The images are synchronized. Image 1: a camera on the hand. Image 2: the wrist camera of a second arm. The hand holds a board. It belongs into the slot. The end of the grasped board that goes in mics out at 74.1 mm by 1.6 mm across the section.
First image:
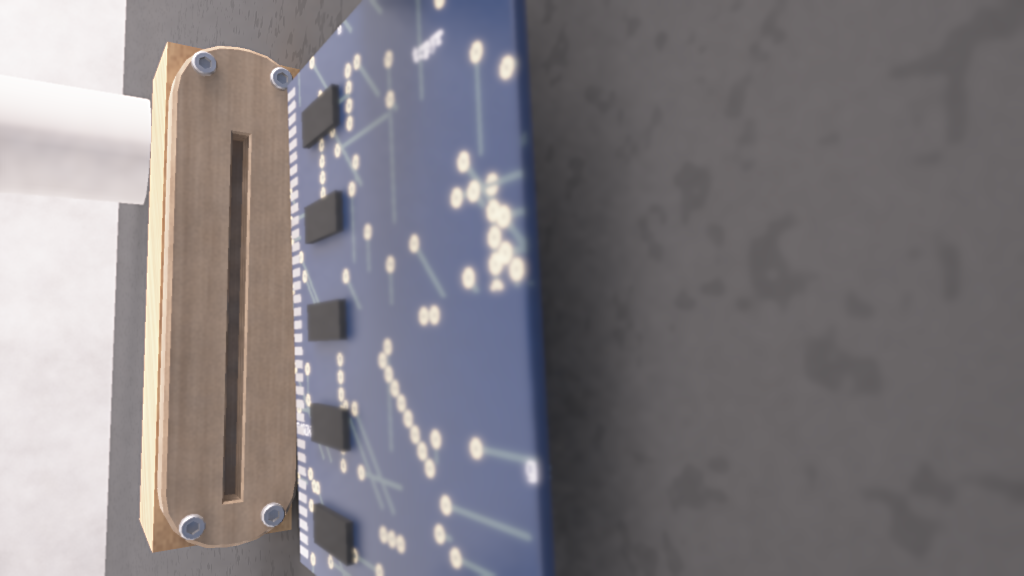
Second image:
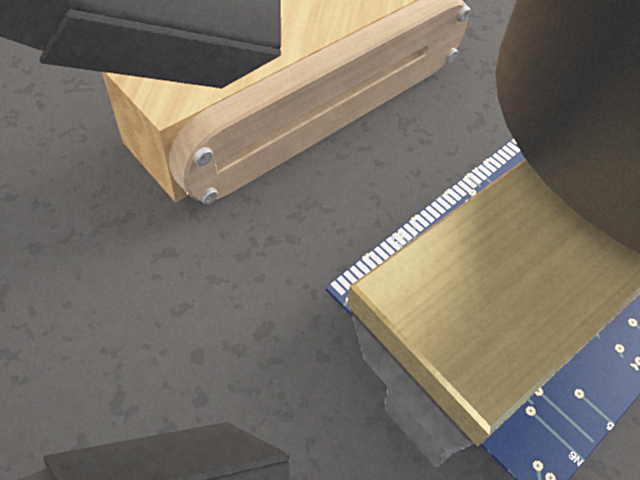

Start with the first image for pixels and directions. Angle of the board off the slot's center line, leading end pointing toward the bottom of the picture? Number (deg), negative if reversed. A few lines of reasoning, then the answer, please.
Leading end at [298, 318]
50 mm back along its center line: [458, 296]
If it were straight, that would be at [452, 314]
The difference has a component of 18.2 px toward the top of the picture
At about 10.55 px/mm, that's 18.2 / 10.55 = 1.7 mm
Its tail end leans asin(1.7 / 50) = 2° that way, so its leading end points toward the bottom of the picture
Answer: 2
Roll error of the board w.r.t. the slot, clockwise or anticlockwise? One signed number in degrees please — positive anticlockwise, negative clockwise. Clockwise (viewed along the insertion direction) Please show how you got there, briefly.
Across its leading end, its midline runs from [292, 96] to [305, 550]
Matched to the slot, that would run from [300, 97] to [296, 551]
So it's rolled about 2° anticlockwise
Answer: 2
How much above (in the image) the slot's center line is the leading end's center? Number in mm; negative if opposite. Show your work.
Leading end at [298, 318], slot at [237, 314]
Gap along the axis ≈ 40.8 mm
Pushed straight in, it lands at [241, 319]
Its miss has a component of 5.2 px toward the bottom of the picture
Scale that way ≈ 4.84 px/mm
Offset = 5.2 / 4.84 = 1.1 mm
Answer: -1.1
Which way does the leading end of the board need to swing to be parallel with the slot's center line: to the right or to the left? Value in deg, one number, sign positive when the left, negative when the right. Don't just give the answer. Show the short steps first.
Leading end at [298, 318]
50 mm back along its center line: [458, 296]
If it were straight, that would be at [452, 314]
The difference has a component of 5.5 px to the right
At about 9.27 px/mm, that's 5.5 / 9.27 = 0.6 mm
Its tail end leans asin(0.6 / 50) = 1° that way, so its leading end points to the left
Answer: -1
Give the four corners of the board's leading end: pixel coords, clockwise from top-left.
[287, 95], [297, 97], [310, 549], [300, 551]
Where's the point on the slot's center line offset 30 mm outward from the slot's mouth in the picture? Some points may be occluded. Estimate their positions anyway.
[275, 312]
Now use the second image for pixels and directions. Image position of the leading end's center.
[434, 201]
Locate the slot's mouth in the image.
[331, 104]
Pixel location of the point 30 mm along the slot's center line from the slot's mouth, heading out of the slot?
[407, 171]
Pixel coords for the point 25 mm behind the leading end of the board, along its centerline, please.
[512, 267]
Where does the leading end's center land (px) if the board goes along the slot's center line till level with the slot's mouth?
[327, 108]
